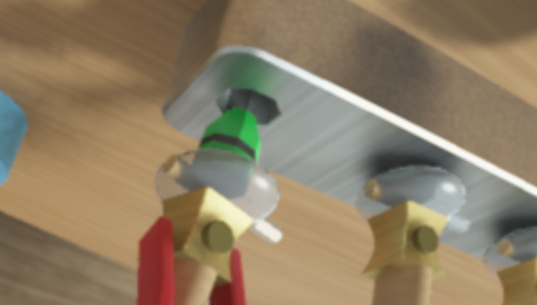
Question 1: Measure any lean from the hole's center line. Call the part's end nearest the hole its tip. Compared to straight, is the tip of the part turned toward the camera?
No

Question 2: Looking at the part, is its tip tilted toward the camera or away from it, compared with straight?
away

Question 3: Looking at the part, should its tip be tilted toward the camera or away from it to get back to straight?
toward

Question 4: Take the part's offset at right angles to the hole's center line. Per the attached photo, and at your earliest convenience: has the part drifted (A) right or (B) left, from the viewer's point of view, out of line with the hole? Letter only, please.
B

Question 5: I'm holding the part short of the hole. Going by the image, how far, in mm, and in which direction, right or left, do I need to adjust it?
1.0 mm, right

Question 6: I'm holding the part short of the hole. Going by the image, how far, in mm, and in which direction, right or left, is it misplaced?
1.0 mm, left

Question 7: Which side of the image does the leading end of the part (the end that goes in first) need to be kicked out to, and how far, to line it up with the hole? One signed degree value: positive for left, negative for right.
6°

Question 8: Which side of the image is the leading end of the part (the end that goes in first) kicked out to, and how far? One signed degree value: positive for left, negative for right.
-6°

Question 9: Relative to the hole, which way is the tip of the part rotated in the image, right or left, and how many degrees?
Right, 6 degrees

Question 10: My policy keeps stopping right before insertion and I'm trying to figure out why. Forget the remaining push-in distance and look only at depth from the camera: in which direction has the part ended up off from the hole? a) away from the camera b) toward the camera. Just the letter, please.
a

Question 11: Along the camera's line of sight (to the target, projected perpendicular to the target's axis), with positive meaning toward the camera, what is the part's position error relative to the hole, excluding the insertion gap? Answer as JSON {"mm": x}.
{"mm": -3.4}
